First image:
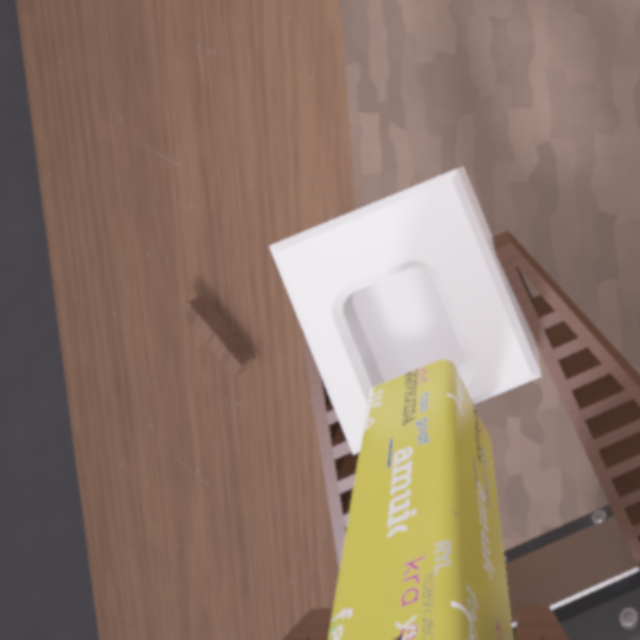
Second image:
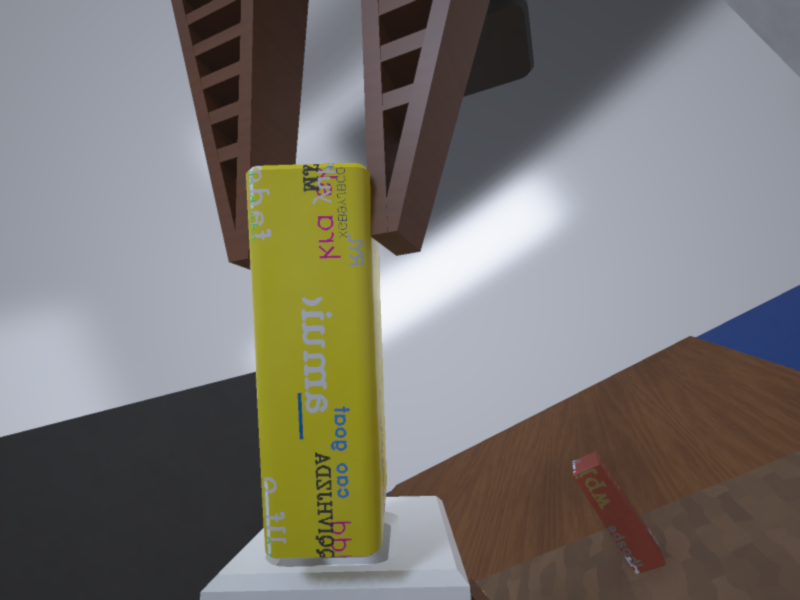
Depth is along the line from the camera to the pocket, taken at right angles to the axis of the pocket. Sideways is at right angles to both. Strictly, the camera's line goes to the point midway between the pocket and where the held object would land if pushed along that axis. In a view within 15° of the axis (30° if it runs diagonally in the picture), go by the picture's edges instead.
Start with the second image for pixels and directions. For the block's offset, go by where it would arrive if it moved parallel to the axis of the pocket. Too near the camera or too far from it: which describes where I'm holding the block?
Too near the camera.

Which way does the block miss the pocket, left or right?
left

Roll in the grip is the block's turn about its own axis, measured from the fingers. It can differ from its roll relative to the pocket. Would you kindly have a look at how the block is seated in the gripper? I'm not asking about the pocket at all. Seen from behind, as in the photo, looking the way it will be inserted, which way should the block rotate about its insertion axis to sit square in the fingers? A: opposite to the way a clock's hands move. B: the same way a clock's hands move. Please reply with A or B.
B

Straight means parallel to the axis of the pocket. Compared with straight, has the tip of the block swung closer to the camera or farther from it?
farther

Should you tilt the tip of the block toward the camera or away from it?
toward

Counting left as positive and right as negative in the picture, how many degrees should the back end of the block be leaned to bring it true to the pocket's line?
-2.8°

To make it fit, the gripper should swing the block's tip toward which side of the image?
Left

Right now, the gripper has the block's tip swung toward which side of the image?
Right
